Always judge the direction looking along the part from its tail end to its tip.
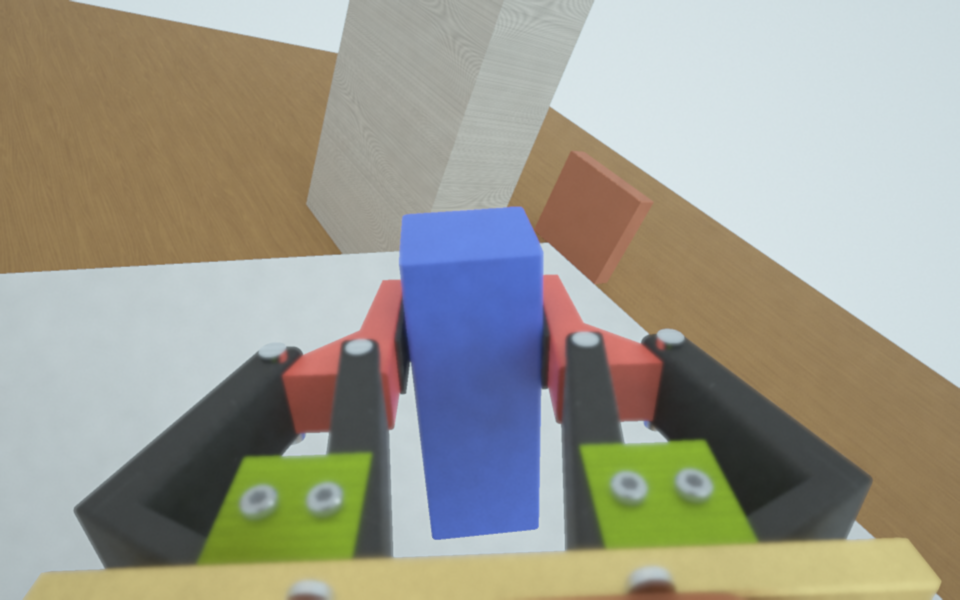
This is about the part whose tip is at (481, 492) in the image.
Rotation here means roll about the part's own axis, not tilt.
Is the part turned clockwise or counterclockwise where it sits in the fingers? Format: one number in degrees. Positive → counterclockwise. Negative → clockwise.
3.6

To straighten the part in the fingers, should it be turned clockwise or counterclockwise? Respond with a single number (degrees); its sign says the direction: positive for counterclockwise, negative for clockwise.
-3.6
